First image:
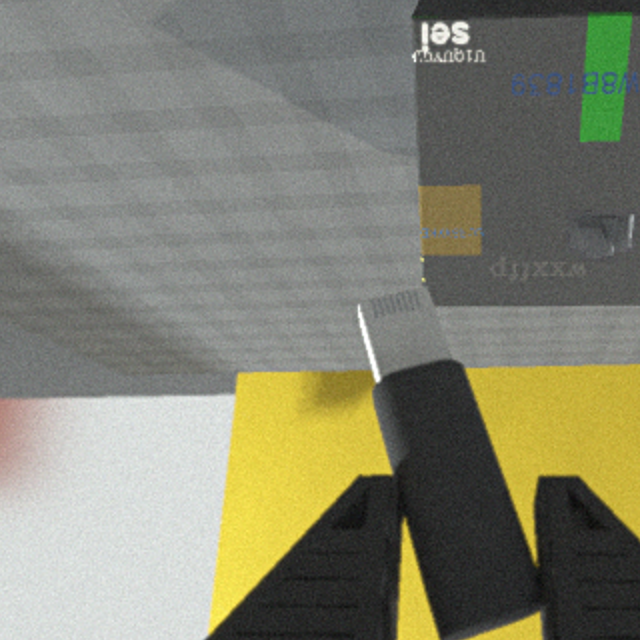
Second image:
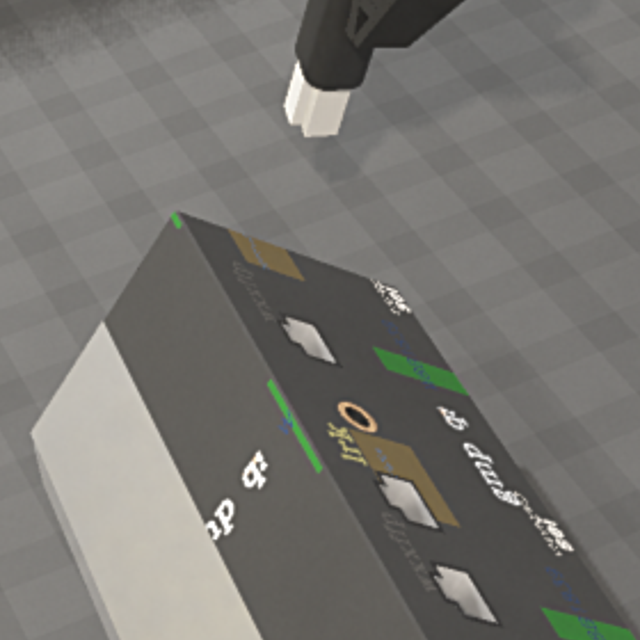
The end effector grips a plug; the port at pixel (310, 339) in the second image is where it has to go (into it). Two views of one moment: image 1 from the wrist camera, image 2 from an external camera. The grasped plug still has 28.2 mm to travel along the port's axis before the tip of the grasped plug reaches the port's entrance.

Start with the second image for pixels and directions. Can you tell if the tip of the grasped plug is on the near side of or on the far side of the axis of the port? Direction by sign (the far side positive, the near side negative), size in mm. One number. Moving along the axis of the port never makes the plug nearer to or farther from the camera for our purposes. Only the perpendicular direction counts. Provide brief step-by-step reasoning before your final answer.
The second image: tip at (313, 114), port at (310, 339)
The first image: tip at (392, 303), port at (601, 231)
Let g be the gap along the axis, d the offset away from the second image's camera, and s the offset to the right in the second image
s ≈ -24.1 mm
In the second image it looks 37.4 mm out along the axis: 0.93 g + 0.36 d + 0.01 s = 37.4
In the first image it looks -2.3 mm out along the axis: 0.45 g - 0.79 d - 0.41 s = -2.3
Solving: g = 28.3 mm, d = 31.5 mm
Final answer: 31.5

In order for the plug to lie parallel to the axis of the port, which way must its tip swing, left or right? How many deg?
left, 10°

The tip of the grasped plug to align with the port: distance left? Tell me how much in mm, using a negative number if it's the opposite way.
-24.1

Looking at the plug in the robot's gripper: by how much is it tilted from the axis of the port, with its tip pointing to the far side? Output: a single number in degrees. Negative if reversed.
32
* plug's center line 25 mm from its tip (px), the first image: (436, 441)
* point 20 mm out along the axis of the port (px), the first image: (621, 278)
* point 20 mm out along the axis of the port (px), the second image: (366, 258)
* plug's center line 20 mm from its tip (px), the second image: (334, 46)
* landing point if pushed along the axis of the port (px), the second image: (240, 225)
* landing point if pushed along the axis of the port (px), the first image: (405, 233)
